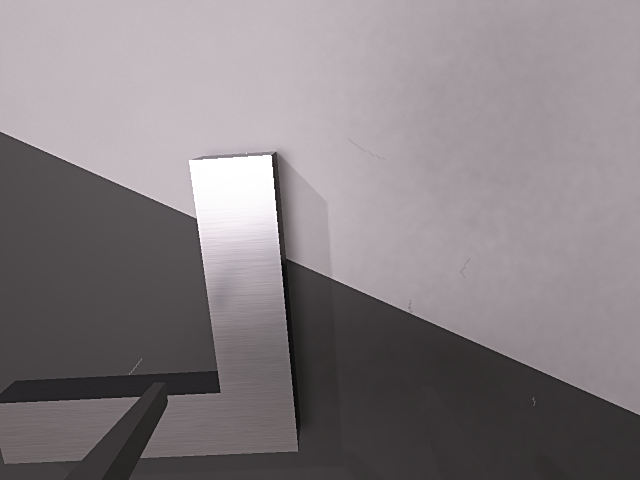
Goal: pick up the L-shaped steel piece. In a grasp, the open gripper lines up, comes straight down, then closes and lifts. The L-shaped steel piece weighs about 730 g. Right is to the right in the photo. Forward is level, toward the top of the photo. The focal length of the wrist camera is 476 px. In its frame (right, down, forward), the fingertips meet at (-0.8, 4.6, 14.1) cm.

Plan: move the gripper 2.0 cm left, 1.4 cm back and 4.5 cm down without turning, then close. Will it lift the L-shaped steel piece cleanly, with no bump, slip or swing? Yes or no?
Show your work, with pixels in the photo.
Open fingertips: (158, 358) and (348, 360)
Their height above the table: 0.6 cm
Way in: clear.
The fingers overlap it by 1.0 cm from their tips.
Width at the pads: 2.7 cm
Once gripped, the pads press on it head-on.
Weight: about 730 g
Center of mass: (190, 358), 2.7 cm horizontally from the middle of where it's gripped
The pads can hold that.
Answer: Yes

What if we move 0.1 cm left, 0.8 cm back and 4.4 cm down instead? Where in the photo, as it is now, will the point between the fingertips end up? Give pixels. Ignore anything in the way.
(300, 346)

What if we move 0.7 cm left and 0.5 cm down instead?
(272, 385)

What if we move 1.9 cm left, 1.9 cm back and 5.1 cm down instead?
(256, 362)

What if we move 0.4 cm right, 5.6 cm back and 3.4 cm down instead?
(312, 469)

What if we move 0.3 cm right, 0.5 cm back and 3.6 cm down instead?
(308, 352)

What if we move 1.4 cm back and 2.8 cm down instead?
(299, 384)

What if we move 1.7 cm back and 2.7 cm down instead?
(298, 392)
